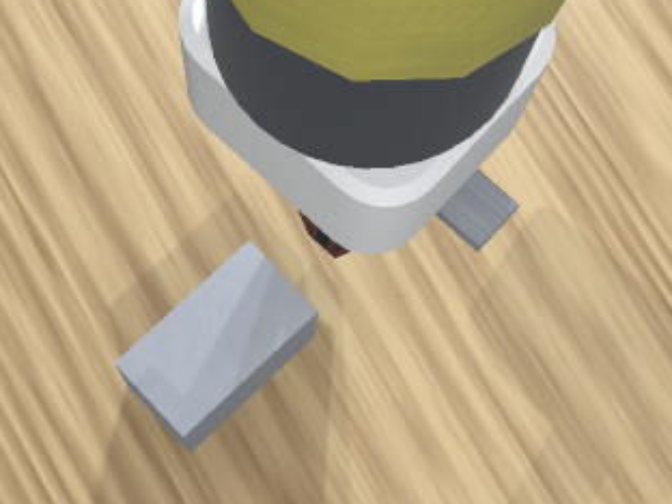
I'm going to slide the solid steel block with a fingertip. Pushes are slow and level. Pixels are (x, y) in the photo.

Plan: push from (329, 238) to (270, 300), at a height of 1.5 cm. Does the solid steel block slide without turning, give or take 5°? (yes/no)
yes
